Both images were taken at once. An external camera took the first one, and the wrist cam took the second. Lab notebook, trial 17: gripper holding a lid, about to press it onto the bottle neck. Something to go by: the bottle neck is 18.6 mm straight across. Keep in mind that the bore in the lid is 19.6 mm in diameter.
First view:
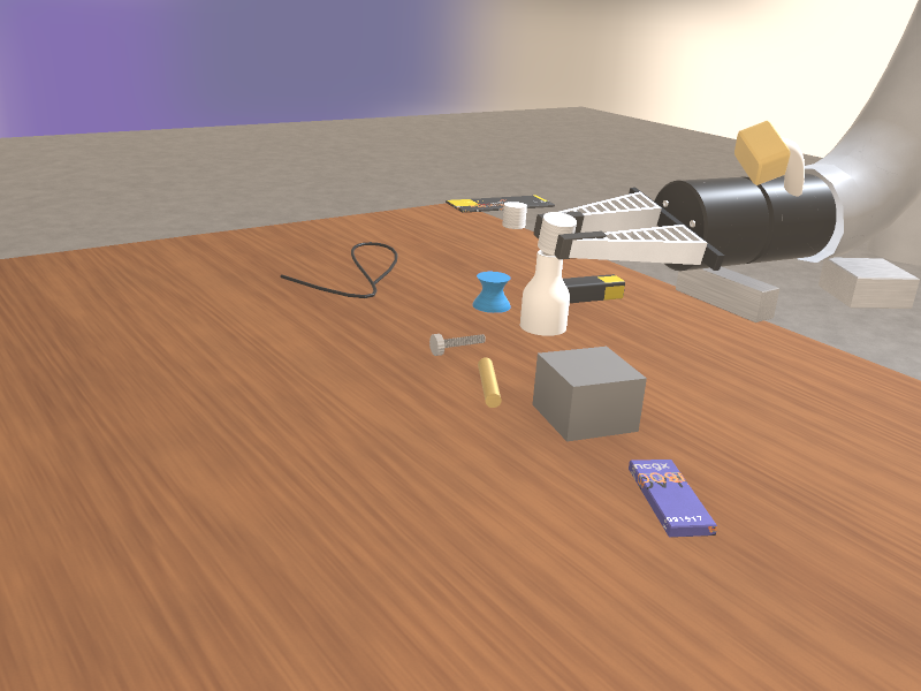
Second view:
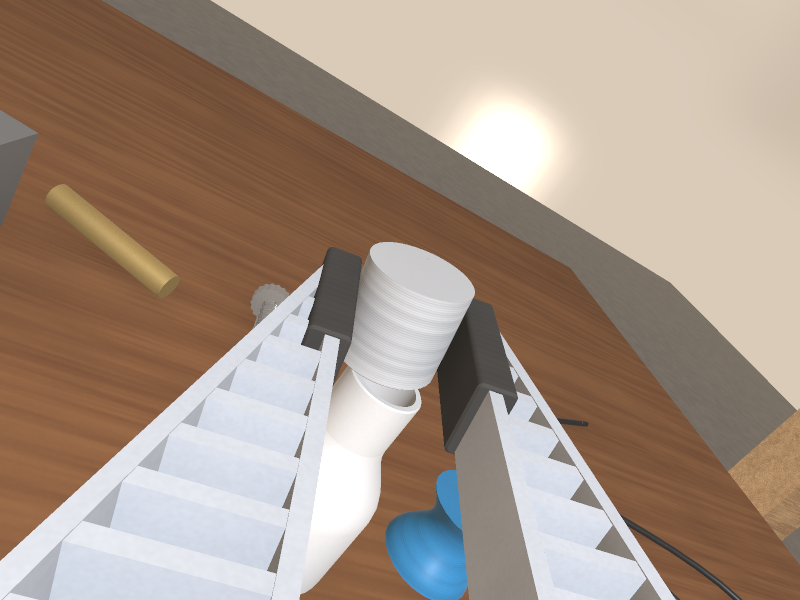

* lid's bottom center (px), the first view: x=553, y=248
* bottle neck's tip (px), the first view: x=550, y=253
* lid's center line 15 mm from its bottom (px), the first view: x=558, y=228
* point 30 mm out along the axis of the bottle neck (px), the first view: x=554, y=211
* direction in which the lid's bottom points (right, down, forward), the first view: [-0.13, 0.83, 0.55]
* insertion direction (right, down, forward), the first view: [-0.06, 0.92, 0.39]
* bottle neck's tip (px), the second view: x=387, y=381
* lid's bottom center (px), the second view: x=383, y=356
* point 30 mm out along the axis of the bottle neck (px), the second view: x=466, y=279
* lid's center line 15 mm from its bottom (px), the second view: x=409, y=299
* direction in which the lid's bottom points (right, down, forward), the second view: [-0.37, 0.83, 0.42]
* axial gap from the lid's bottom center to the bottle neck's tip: 4.9 mm
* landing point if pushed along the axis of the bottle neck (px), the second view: x=371, y=372
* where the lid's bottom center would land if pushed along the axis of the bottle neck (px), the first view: x=553, y=254

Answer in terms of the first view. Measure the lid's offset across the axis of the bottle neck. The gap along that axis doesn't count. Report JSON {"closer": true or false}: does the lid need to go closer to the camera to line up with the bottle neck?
{"closer": false}

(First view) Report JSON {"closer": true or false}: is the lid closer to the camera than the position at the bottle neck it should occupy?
{"closer": true}

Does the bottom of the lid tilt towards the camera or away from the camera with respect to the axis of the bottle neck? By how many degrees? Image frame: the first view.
9.6° away

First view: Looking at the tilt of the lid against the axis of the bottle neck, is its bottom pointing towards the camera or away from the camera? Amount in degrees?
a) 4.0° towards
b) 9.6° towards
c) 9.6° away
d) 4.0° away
c

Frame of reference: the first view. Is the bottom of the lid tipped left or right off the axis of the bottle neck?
left

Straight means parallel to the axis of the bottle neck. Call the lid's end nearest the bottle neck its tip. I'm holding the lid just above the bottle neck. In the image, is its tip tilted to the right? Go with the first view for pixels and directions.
No

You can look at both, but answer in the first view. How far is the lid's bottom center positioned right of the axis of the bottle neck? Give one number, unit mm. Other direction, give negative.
+2.0
